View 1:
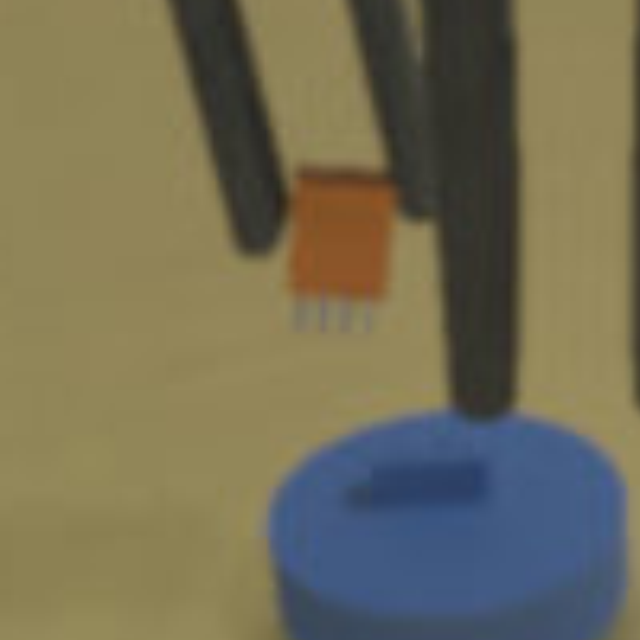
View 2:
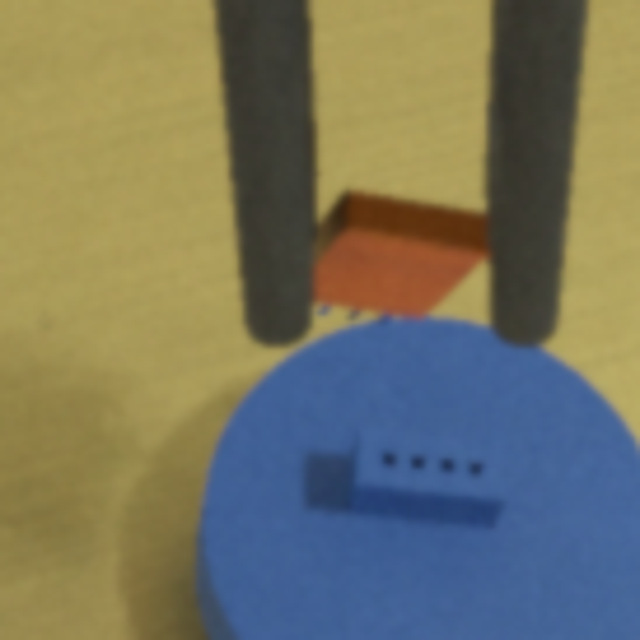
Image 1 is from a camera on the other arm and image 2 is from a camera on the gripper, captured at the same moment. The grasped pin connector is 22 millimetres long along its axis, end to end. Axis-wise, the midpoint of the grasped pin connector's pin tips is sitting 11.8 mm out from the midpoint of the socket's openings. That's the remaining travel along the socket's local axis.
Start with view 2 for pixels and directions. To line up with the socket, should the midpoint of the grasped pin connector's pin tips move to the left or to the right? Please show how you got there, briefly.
Lower end at (335, 312), socket at (432, 463)
Gap along the axis ≈ 11.8 mm
Pushed straight in, it lands at (319, 376)
Its miss has a component of 134.8 px to the left
Scale that way ≈ 11.53 px/mm
Offset = 134.8 / 11.53 = 11.7 mm
Answer: Right
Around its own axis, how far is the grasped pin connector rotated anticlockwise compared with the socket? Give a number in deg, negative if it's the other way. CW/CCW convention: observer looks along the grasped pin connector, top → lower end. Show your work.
Across its lower end, its midline runs from (286, 305) to (384, 320)
Matched to the socket, that would run from (286, 303) to (384, 322)
So it's rolled about 2° anticlockwise
Answer: 2
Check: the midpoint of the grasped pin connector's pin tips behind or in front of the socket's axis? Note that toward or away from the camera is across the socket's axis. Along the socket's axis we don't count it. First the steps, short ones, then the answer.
View 2: lower end at (335, 312), socket at (432, 463)
View 1: lower end at (334, 332), socket at (429, 447)
Let g be the gap along the axis, d the offset away from view 2's camera, and s the offset to the right in view 2
s ≈ -11.7 mm
In view 2 it looks 8.6 mm out along the axis: 0.44 g + 0.89 d + 0.07 s = 8.6
In view 1 it looks 14.2 mm out along the axis: 0.84 g + 0.51 d - 0.16 s = 14.2
Solving: g = 11.8 mm, d = 4.8 mm
Answer: Behind
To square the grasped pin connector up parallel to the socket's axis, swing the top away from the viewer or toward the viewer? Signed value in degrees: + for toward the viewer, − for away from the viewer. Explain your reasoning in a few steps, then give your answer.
Lower end at (335, 312)
20 mm back along its center line: (409, 231)
If it were straight, that would be at (368, 185)
The difference has a component of 27.1 px toward the viewer
At about 11.3 px/mm, that's 27.1 / 11.3 = 2.4 mm
Its top leans asin(2.4 / 20) = 7° that way, so its lower end points away from the viewer
Answer: -7
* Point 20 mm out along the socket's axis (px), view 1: (416, 294)
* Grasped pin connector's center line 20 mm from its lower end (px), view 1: (344, 190)
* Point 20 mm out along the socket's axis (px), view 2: (474, 357)
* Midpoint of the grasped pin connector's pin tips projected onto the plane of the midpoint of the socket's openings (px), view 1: (343, 419)
